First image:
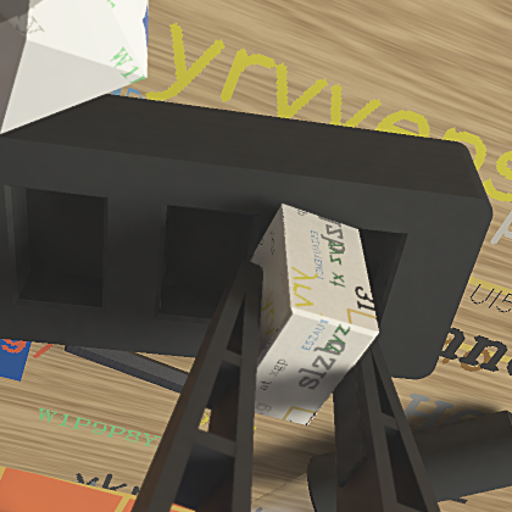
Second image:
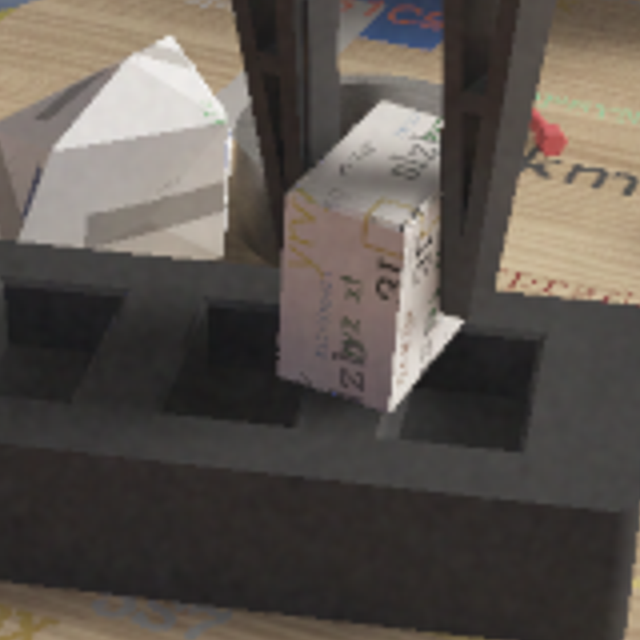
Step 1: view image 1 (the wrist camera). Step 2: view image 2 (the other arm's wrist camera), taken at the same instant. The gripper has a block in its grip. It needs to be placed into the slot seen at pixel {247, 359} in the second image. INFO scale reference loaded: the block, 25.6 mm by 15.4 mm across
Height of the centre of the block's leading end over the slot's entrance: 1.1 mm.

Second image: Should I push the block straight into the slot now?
No. Tilt the block's back end 3 degrees to the left and 4 degrees further from the camera, pivoting on its leading end. Twist it 16 degrees anticlockwise, as seen from its back end. Shift the block 16.4 mm to the left and 1.8 mm nearer to the camera. Then slide it straight in.
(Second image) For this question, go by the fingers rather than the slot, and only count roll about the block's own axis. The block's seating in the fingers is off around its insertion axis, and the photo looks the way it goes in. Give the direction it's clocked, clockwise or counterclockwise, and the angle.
counterclockwise, 3°
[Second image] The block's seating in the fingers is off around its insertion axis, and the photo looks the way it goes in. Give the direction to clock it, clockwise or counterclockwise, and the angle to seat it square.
clockwise, 3°
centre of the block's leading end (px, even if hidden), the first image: (290, 263)
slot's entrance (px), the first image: (205, 269)
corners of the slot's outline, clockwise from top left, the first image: (166, 207), (256, 218), (239, 324), (158, 316)
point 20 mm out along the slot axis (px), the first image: (196, 342)
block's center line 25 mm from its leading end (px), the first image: (299, 364)
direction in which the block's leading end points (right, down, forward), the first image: [-0.07, -0.65, 0.76]
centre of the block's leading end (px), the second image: (376, 345)
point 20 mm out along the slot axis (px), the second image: (245, 217)
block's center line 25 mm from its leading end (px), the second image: (391, 174)
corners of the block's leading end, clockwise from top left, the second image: (367, 283), (465, 315), (386, 413), (283, 378)
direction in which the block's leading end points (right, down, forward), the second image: [-0.08, 0.74, 0.67]
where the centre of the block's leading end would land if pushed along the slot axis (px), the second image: (376, 353)
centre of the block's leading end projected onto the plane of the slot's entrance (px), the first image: (290, 260)
